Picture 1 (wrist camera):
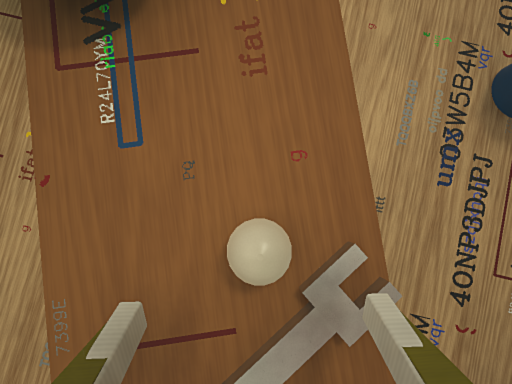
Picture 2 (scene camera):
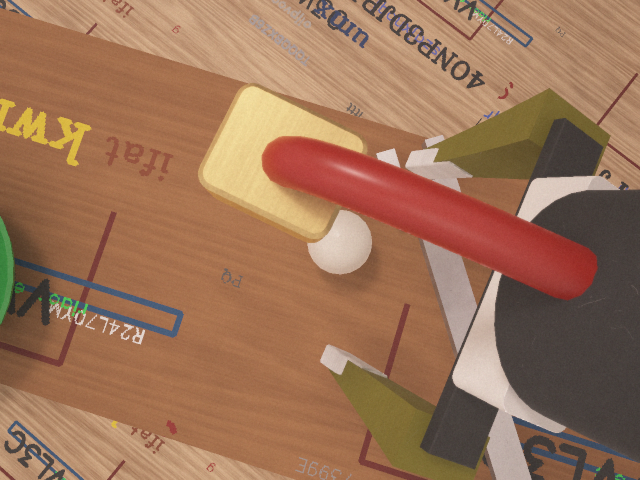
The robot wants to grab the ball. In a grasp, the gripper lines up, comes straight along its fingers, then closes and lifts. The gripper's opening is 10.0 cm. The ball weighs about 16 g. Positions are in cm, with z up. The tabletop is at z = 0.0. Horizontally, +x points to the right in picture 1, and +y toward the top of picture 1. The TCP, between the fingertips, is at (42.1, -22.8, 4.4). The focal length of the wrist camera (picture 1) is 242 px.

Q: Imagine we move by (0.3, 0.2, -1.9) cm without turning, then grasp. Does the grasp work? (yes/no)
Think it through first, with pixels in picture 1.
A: Open fingertips: (167, 294) and (353, 288)
Their height above the table: 2.5 cm
Way in: clear.
The fingers overlap it by 0.1 cm from their tips.
They meet a corner or a slope.
That's too steep for friction to hold.
Answer: no

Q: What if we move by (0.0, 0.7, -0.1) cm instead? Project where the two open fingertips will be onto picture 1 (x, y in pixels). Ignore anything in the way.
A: (146, 297) and (362, 289)

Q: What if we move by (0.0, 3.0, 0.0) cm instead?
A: (147, 246) and (361, 239)
